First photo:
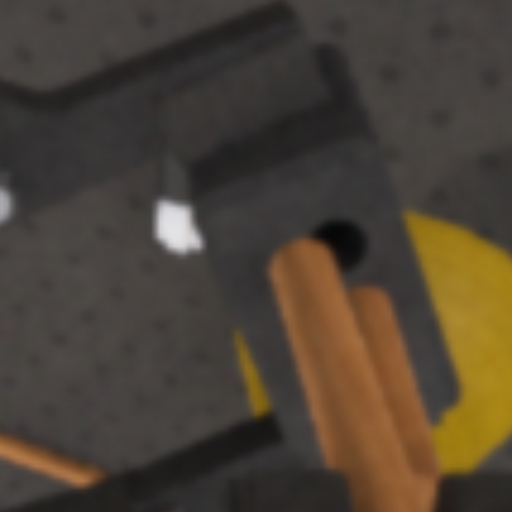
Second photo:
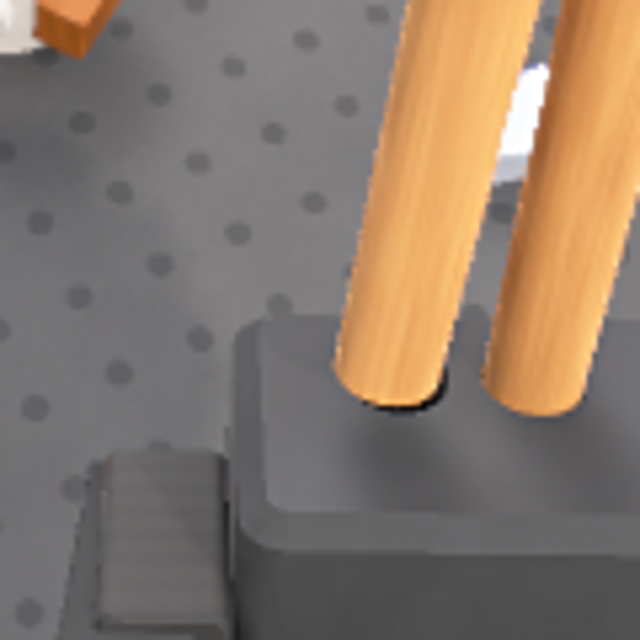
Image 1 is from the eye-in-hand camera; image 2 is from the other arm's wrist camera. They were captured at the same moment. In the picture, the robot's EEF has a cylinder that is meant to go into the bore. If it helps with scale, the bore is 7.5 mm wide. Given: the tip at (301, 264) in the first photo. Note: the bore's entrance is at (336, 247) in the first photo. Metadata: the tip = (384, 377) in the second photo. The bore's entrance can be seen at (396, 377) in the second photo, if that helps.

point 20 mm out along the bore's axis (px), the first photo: (360, 335)
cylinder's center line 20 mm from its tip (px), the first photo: (333, 364)
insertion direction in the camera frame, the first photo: [0.01, -0.58, 0.82]
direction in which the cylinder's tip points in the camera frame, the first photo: [-0.06, -0.61, 0.79]
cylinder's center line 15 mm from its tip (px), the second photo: (427, 194)
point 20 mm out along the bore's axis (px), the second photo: (433, 147)
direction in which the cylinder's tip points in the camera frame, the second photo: [-0.08, 0.73, 0.67]
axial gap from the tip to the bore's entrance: 4.1 mm
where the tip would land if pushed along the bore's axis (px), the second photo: (378, 419)
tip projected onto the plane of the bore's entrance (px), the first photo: (297, 248)
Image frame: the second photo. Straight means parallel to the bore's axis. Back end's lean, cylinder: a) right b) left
a
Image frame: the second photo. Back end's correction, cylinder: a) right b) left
b
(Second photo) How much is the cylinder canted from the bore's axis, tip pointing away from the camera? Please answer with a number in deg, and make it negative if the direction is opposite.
-3.4
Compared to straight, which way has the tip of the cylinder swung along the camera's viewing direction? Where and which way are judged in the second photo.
Toward the camera
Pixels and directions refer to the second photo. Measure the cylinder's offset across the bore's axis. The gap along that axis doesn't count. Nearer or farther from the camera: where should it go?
farther
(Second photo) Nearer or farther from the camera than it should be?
nearer
